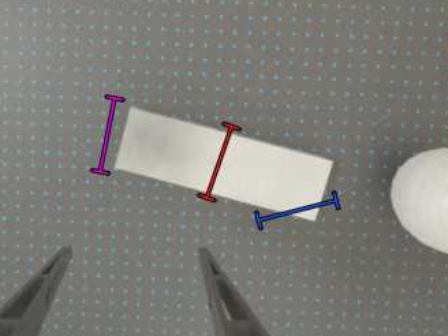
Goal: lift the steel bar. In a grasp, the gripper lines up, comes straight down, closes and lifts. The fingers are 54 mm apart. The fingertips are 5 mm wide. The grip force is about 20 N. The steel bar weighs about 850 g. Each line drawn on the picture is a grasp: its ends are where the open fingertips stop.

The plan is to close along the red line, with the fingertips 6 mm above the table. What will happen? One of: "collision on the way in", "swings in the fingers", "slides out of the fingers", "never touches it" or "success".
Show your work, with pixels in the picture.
Open fingertips: [206, 197] and [231, 126]
Way in: clear.
The fingers overlap it by 12 mm from their tips.
Width at the pads: 42 mm
Once gripped, the pads press on it head-on.
Weight: about 850 g
Center of mass: [220, 161], 0 mm horizontally from the middle of where it's gripped
The pads can hold that.
Answer: success
